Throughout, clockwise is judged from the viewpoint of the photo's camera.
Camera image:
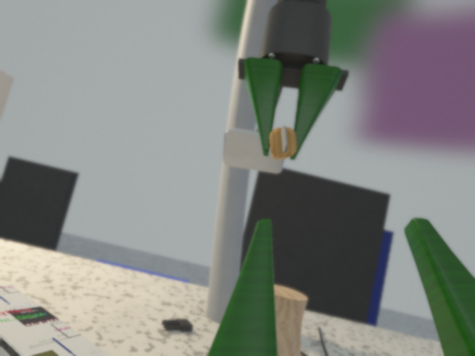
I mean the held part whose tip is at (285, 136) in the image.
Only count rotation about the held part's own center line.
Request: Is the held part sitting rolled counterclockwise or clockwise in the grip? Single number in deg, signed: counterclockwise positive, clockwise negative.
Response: 13
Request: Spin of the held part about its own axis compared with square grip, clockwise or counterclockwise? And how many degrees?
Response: 13° counterclockwise
